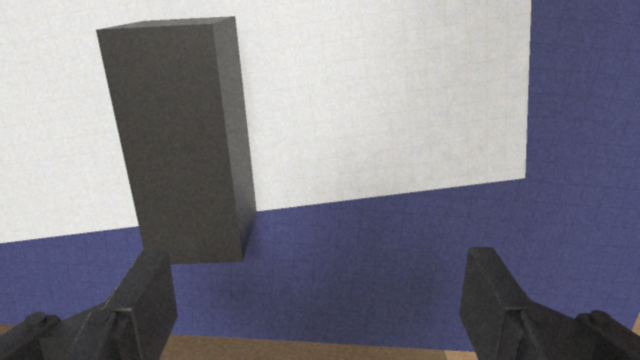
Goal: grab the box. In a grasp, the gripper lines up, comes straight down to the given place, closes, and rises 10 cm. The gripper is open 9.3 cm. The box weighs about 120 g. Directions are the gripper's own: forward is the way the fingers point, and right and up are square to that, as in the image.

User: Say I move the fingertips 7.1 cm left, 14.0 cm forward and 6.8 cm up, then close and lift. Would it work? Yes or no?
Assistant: Yes

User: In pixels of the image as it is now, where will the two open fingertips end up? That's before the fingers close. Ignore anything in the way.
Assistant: (101, 27) and (272, 26)

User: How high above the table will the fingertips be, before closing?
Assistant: 3.0 cm

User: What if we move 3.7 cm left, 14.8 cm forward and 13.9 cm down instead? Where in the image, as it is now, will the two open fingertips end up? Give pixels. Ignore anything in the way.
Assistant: (203, 326) and (331, 325)

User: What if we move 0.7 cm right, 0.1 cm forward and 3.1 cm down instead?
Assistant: (205, 356) and (473, 355)
